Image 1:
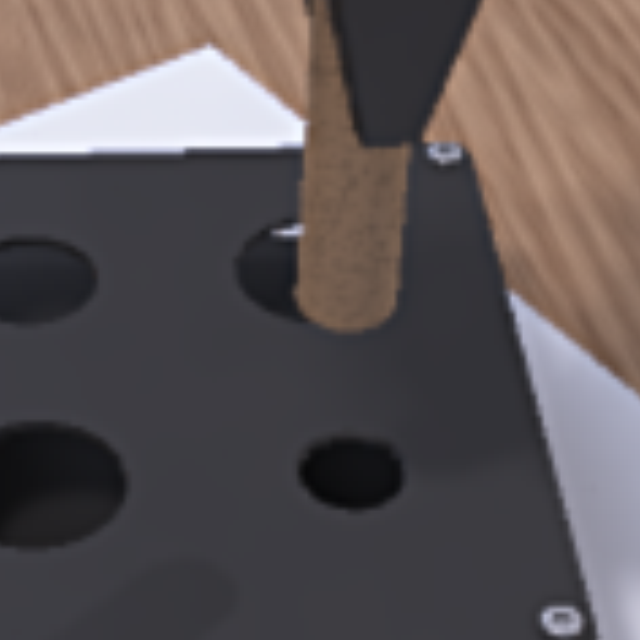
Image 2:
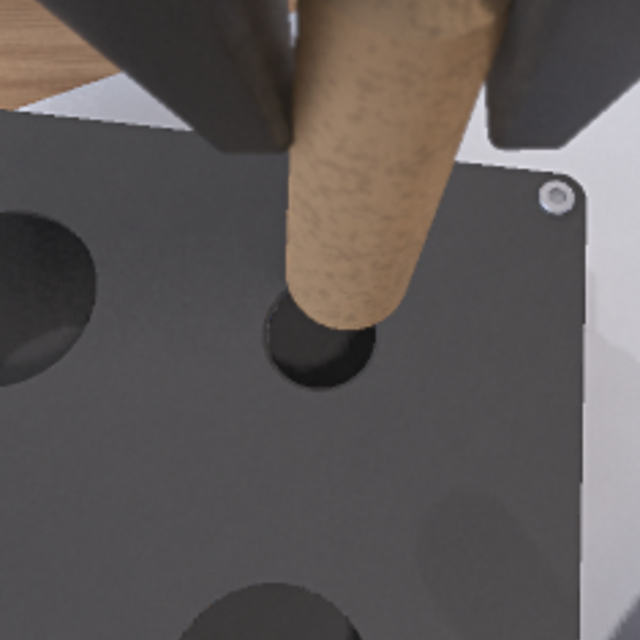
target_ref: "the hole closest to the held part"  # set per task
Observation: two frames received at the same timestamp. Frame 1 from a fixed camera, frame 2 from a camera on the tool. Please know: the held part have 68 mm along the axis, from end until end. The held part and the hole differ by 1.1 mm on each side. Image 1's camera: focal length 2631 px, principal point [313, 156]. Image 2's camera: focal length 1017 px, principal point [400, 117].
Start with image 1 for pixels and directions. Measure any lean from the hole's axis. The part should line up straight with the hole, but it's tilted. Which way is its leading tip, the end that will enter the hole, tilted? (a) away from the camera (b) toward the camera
a
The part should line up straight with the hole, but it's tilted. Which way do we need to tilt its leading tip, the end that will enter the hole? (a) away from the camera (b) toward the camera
b
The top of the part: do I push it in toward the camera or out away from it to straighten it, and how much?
Out away from the camera, 4 degrees
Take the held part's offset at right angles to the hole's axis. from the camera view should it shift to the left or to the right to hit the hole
to the right
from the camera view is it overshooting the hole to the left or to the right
to the left
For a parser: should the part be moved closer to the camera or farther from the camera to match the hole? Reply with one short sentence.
It should be moved farther from the camera.
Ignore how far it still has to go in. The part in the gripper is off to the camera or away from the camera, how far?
To the camera, 5.0 mm.
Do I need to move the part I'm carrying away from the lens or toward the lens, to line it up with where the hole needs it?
I need to move it away from the lens.
